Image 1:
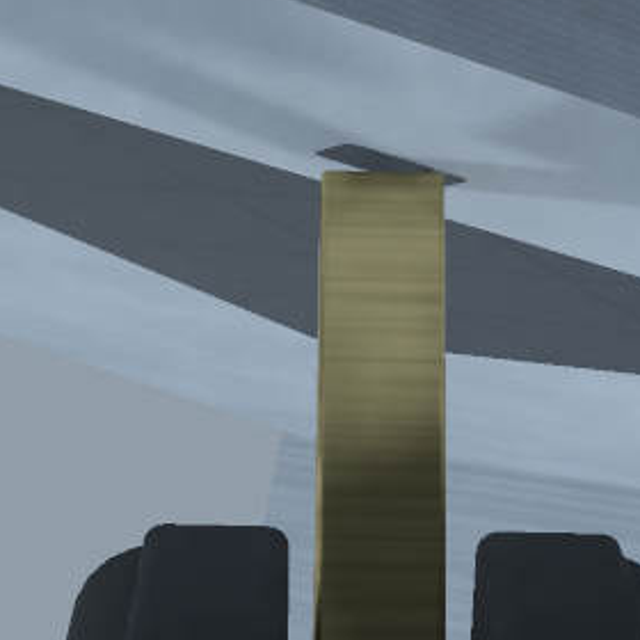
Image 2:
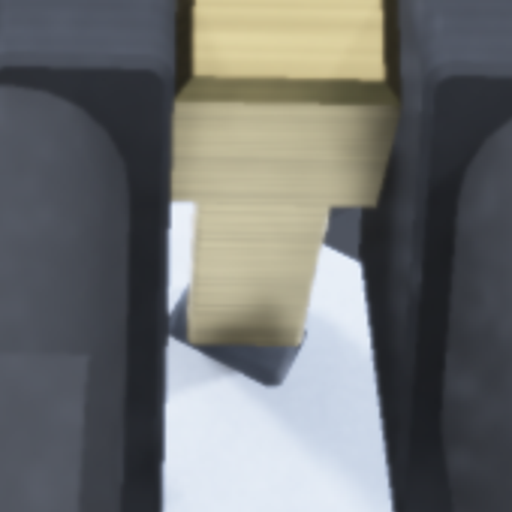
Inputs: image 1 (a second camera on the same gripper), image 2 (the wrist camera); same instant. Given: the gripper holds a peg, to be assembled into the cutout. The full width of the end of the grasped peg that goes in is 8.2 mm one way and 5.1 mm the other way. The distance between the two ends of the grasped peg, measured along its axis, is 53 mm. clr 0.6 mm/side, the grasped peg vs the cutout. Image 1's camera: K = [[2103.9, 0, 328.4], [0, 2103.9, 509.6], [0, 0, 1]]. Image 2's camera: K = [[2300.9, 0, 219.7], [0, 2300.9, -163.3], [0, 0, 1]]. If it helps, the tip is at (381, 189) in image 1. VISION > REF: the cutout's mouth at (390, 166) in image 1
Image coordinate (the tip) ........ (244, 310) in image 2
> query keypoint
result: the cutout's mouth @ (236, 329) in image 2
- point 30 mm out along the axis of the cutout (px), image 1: (302, 607)
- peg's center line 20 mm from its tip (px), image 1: (379, 470)
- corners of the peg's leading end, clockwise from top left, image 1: (321, 170), (445, 173), (439, 207), (319, 204)
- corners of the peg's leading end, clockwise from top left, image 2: (187, 274), (302, 276), (302, 346), (186, 344)
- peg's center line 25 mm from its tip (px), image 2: (261, 186)
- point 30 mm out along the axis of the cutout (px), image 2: (339, 71)
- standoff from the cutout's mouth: 1.4 mm
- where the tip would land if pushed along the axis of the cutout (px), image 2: (240, 321)
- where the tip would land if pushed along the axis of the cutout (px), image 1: (385, 168)
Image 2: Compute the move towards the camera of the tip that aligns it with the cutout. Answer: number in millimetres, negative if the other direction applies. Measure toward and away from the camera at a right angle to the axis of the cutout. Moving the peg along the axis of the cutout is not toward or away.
0.8
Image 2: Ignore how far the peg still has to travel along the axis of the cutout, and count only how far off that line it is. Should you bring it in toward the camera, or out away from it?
In toward the camera
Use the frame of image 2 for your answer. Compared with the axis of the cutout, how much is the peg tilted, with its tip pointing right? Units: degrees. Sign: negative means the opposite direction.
4
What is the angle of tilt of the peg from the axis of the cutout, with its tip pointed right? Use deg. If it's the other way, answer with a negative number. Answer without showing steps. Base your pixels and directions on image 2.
4
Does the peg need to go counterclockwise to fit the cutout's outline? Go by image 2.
No
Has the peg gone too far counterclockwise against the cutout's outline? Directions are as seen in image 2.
Yes
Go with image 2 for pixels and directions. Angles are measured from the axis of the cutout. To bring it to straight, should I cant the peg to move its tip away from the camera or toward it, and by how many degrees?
Tip toward the camera, 18°
